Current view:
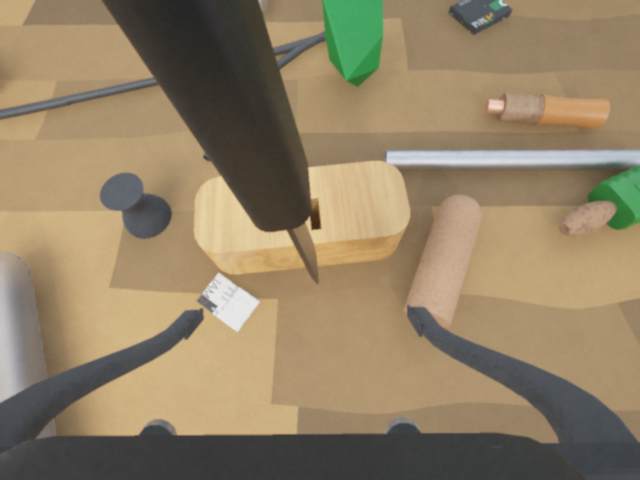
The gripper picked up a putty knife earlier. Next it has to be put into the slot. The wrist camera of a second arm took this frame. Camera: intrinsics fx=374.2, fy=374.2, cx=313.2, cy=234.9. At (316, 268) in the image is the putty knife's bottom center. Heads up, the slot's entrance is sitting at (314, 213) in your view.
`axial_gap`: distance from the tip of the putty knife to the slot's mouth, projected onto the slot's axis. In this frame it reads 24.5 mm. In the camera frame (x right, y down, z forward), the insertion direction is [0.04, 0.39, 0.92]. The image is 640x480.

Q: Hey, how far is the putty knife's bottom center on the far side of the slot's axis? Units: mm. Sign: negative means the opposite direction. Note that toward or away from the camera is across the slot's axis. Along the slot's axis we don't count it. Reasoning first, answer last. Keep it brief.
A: Bottom at (316, 268), slot at (314, 213)
Gap along the axis ≈ 24.5 mm
Pushed straight in, it lands at (318, 287)
Its miss has a component of 73.7 px towards the camera
Scale that way ≈ 2.27 px/mm
Offset = 73.7 / 2.27 = 32.5 mm
=> -32.5

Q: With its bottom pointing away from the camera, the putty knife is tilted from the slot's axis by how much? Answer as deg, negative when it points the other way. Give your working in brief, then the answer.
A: Bottom at (316, 268)
50 mm back along its center line: (279, 186)
If it were straight, that would be at (309, 196)
The difference has a component of 13.7 px away from the camera
At about 4.09 px/mm, that's 13.7 / 4.09 = 3.3 mm
Its top leans asin(3.3 / 50) = 4° that way, so its bottom points towards the camera
=> -4

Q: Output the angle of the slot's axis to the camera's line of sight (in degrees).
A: 26°

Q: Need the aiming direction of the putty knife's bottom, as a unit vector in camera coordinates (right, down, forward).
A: [0.17, 0.43, 0.89]
